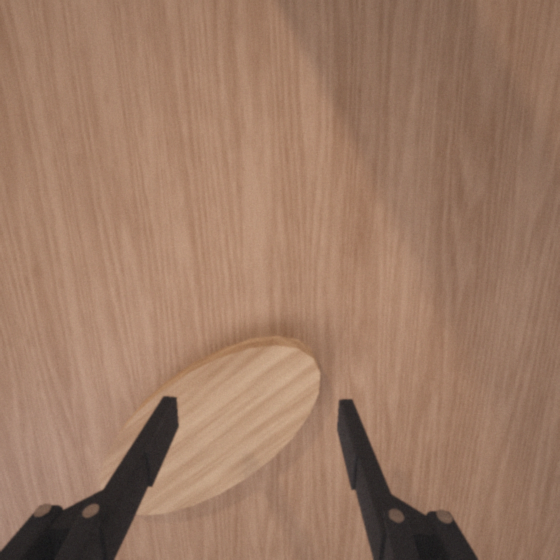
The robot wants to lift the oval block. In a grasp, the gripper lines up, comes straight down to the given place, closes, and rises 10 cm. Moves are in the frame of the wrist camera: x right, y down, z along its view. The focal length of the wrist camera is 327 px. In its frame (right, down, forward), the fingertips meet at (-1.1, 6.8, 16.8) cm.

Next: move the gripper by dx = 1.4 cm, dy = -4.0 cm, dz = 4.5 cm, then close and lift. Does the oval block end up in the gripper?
No.

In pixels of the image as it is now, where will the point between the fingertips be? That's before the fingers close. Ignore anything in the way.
(284, 323)

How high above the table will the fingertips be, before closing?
0.6 cm

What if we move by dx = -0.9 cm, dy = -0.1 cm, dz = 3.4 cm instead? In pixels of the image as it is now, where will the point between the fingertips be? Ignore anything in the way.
(246, 389)

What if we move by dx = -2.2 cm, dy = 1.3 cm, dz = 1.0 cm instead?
(217, 429)
